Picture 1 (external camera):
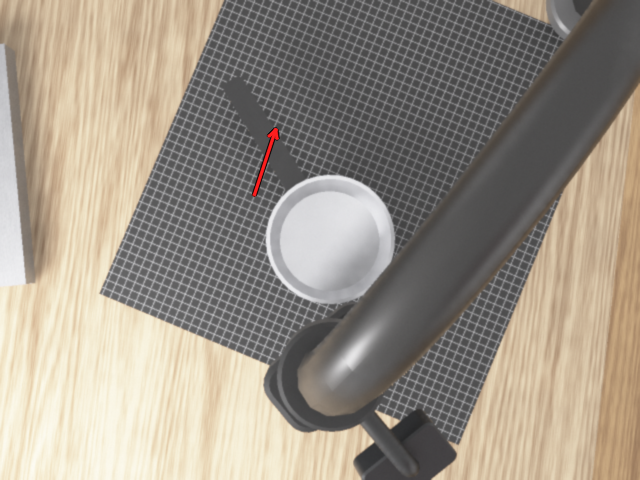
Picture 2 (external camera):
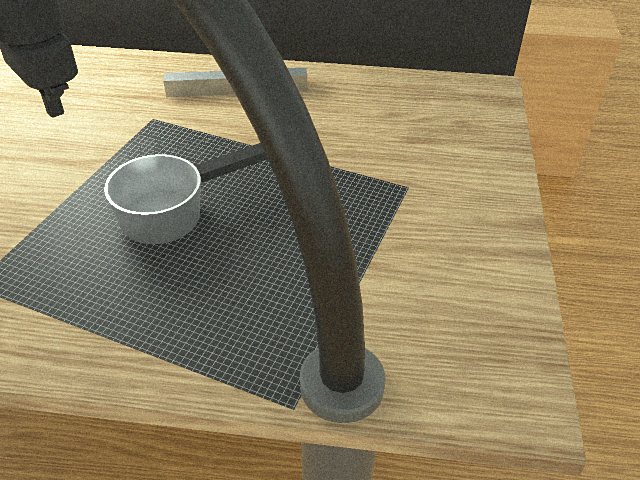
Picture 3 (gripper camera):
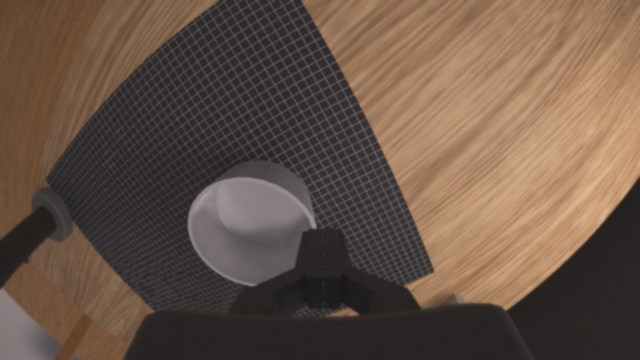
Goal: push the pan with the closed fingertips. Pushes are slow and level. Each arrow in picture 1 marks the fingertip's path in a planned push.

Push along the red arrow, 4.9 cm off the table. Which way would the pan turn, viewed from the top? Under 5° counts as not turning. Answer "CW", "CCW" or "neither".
CW

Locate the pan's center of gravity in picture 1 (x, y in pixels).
(325, 233)
